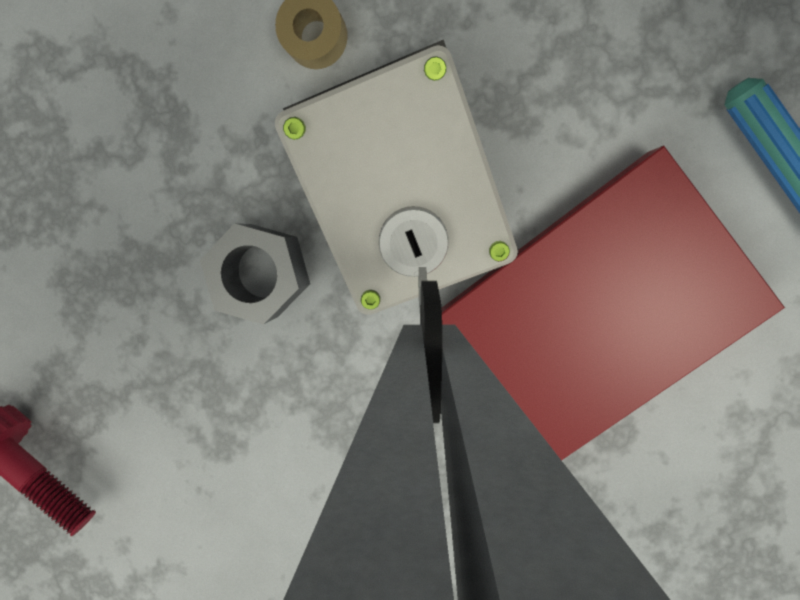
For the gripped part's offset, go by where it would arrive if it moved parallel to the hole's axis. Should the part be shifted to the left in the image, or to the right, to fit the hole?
It should be shifted to the left.

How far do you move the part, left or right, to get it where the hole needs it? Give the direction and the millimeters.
1.5 mm left

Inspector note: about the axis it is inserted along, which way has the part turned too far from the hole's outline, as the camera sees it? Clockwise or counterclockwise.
clockwise

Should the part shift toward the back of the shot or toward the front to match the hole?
Toward the front

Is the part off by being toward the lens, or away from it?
Away from the lens, 4.2 mm.
